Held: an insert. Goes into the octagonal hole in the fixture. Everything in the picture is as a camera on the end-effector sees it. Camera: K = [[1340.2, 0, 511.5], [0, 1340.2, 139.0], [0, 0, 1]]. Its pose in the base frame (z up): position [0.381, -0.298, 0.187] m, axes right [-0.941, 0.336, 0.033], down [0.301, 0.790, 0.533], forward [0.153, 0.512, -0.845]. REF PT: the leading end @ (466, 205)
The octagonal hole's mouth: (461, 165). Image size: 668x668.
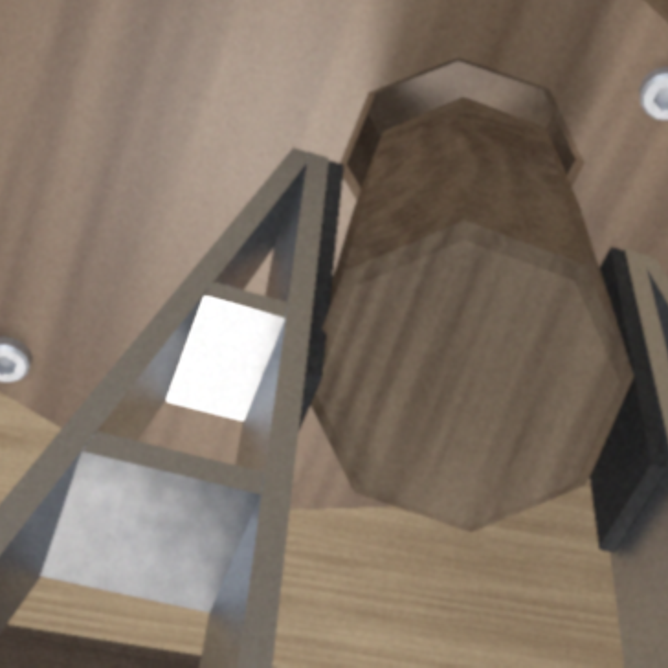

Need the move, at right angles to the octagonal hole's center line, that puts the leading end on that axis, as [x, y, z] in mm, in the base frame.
[1.2, 1.5, 0.0]
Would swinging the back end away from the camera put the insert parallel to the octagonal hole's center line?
yes
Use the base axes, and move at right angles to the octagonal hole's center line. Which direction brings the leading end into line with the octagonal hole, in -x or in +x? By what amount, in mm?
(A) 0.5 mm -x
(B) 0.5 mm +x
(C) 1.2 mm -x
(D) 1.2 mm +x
D
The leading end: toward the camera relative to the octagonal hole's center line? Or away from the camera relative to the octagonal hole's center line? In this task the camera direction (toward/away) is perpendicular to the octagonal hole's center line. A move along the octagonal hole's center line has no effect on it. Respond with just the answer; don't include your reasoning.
toward
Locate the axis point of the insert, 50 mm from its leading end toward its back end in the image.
(467, 358)
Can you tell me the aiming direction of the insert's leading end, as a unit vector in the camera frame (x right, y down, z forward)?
[-0.03, -0.22, 0.98]
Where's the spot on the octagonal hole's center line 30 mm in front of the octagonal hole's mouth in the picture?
(461, 313)
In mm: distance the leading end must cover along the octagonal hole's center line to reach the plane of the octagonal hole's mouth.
11.5 mm
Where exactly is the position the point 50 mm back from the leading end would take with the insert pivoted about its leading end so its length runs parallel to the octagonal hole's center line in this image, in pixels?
(468, 520)
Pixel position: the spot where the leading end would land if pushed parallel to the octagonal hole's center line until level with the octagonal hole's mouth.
(466, 154)
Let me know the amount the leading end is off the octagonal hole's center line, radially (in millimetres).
1.9 mm
